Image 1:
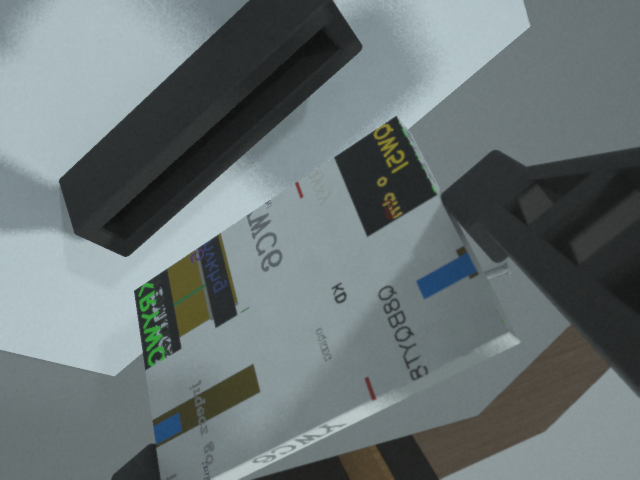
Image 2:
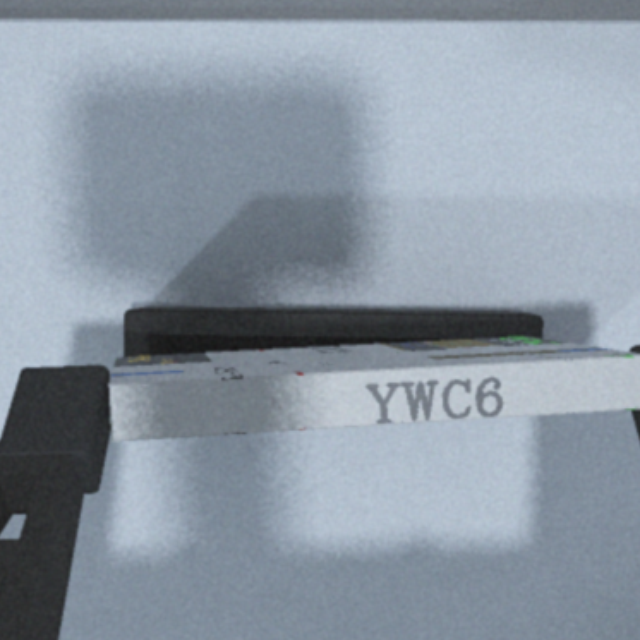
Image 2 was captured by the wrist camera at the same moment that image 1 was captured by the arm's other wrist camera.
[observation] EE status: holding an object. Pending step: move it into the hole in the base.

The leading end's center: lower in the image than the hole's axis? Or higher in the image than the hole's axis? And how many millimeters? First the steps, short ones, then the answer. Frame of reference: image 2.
Leading end at [327, 367], hole at [331, 357]
Gap along the axis ≈ 22.5 mm
Pushed straight in, it lands at [332, 356]
Its miss has a component of 1.7 px toward the top of the picture
Scale that way ≈ 6.17 px/mm
Offset = 1.7 / 6.17 = 0.3 mm
Answer: Higher, 0.3 mm

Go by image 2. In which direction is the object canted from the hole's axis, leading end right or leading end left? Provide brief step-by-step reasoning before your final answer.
Leading end at [327, 367]
30 mm back along its center line: [371, 388]
If it were straight, that would be at [319, 389]
The difference has a component of 51.6 px right
At about 8.67 px/mm, that's 51.6 / 8.67 = 6.0 mm
Its back end leans asin(6.0 / 30) = 12° that way, so its leading end points left
Answer: Left

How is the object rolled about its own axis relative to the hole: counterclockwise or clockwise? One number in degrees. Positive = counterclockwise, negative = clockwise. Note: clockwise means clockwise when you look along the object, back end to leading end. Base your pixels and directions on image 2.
3

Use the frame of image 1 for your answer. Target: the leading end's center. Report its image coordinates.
[263, 216]

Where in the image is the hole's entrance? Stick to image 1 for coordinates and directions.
[219, 141]

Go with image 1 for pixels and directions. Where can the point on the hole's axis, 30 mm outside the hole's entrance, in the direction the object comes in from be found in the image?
[279, 244]

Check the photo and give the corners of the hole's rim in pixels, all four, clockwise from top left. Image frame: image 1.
[101, 229], [324, 27], [340, 50], [126, 241]

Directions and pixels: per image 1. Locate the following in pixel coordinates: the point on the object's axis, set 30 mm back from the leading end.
[309, 370]

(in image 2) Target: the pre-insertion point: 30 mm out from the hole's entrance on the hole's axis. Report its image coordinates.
[325, 374]

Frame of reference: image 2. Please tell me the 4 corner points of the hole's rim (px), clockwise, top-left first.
[147, 334], [518, 339], [517, 382], [147, 375]

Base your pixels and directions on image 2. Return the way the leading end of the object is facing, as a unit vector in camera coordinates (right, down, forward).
[-0.15, -0.03, 0.99]

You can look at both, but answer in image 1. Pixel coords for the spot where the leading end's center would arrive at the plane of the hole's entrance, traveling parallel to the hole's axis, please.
[219, 142]
